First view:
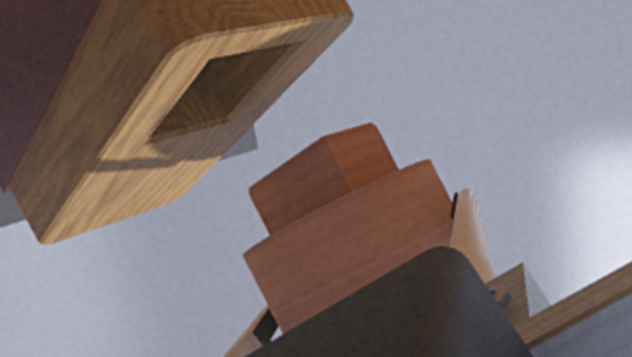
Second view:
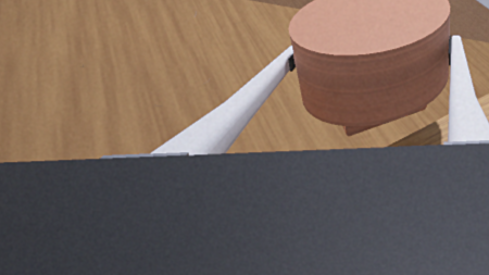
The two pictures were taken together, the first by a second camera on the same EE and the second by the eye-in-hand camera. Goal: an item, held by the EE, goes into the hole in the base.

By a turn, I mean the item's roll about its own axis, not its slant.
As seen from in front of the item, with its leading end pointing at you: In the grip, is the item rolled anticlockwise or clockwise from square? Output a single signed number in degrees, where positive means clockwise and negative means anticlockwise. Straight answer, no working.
27.5
